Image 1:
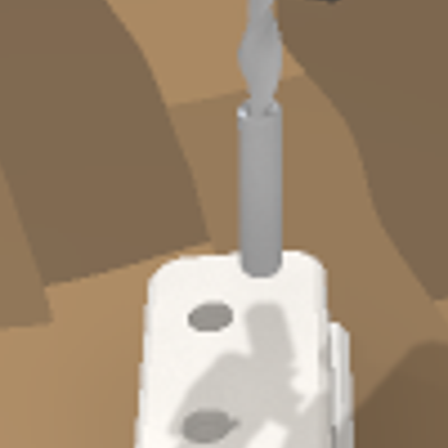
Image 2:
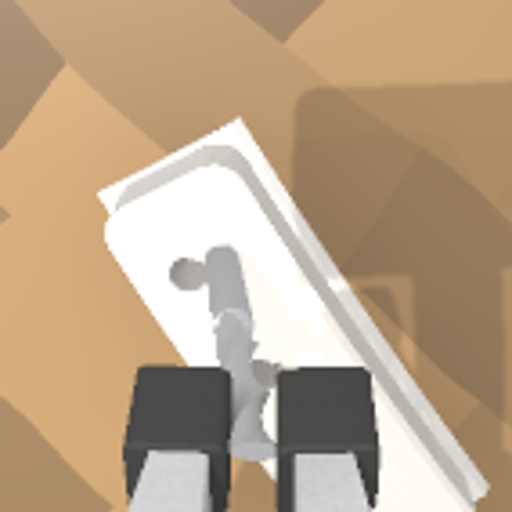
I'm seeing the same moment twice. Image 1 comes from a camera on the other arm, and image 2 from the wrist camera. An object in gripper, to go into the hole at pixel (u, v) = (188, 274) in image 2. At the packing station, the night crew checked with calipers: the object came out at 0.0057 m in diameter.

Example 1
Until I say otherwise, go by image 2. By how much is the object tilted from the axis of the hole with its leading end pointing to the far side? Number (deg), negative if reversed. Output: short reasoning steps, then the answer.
Leading end at (221, 259)
50 mm back along its center line: (247, 404)
If it were straight, that would be at (201, 404)
The difference has a component of 6.4 px to the near side
At about 7.09 px/mm, that's 6.4 / 7.09 = 0.9 mm
Its rear end leans asin(0.9 / 50) = 1° that way, so its leading end points to the far side
Final answer: 1

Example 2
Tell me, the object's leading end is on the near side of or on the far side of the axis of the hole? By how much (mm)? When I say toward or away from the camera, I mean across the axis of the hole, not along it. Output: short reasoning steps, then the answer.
Image 2: leading end at (221, 259), hole at (188, 274)
Image 1: leading end at (261, 267), hole at (210, 316)
Let g be the gap along the axis, d the offset away from image 2's camera, and s the offset to the right in image 2
s ≈ 4.7 mm
In image 2 it looks -3.6 mm out along the axis: 0.38 g + 0.92 d - 0.03 s = -3.6
In image 1 it looks 5.8 mm out along the axis: 0.78 g - 0.44 d - 0.46 s = 5.8
Solving: g = 6.6 mm, d = -6.5 mm
Final answer: 6.5 mm to the near side

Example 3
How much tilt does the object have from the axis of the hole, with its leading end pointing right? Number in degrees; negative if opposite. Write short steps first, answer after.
Leading end at (221, 259)
50 mm back along its center line: (247, 404)
If it were straight, that would be at (201, 404)
The difference has a component of 45.5 px right
At about 8.81 px/mm, that's 45.5 / 8.81 = 5.2 mm
Its rear end leans asin(5.2 / 50) = 6° that way, so its leading end points left
Final answer: -6

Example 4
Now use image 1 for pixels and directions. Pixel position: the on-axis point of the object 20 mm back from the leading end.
(260, 153)

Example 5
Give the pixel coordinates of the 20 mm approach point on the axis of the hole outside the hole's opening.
(194, 202)

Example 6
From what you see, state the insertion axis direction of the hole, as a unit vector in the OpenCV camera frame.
[0.10, 0.77, 0.64]

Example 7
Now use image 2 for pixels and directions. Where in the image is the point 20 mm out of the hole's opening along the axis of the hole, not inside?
(178, 322)

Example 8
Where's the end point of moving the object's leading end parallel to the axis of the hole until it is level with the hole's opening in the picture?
(223, 245)

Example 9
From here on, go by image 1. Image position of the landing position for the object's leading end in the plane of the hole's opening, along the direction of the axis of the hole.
(265, 304)

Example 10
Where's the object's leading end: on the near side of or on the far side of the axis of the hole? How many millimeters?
1.2 mm to the far side

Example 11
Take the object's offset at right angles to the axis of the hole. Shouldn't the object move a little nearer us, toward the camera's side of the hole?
Yes

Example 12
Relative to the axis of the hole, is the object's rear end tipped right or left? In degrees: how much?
5 degrees right
